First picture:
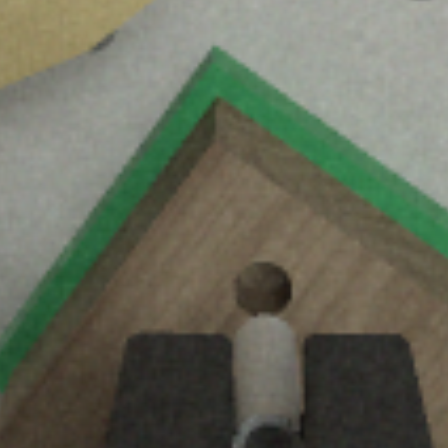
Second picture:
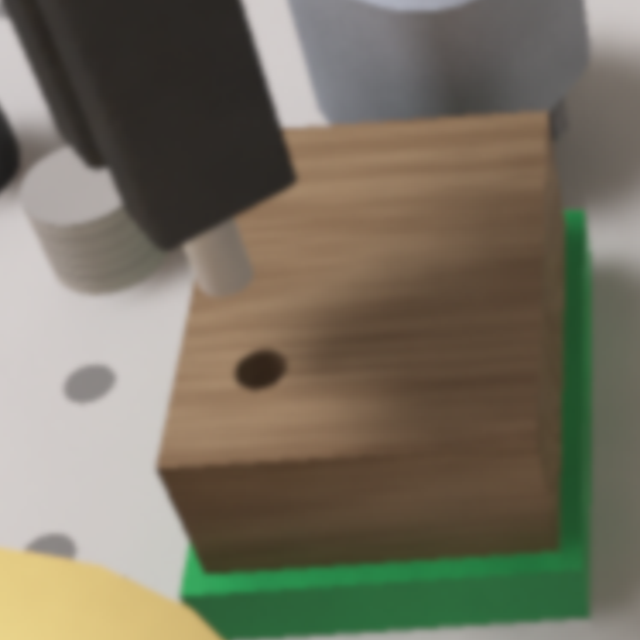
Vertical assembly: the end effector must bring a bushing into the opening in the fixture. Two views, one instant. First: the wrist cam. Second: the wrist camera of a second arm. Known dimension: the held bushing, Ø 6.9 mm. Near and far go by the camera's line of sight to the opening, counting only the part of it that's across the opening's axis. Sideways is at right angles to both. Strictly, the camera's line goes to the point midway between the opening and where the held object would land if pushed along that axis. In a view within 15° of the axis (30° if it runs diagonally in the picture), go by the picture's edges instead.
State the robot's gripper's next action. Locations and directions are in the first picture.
It's lined up and straight, so slide it straight in.
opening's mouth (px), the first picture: (263, 289)
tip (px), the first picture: (264, 344)
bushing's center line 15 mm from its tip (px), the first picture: (266, 398)
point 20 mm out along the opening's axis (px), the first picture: (264, 351)
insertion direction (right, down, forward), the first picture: [0.04, -0.13, 0.99]
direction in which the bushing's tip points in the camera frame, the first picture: [0.04, -0.13, 0.99]
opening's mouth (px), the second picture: (260, 369)
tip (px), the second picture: (226, 277)
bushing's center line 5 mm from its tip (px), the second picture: (215, 249)
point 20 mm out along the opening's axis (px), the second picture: (222, 266)
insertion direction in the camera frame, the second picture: [0.04, 0.66, 0.75]
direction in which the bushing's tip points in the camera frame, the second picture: [0.04, 0.66, 0.75]
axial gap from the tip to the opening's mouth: 18.0 mm
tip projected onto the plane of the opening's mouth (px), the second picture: (260, 369)
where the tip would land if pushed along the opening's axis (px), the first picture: (263, 289)
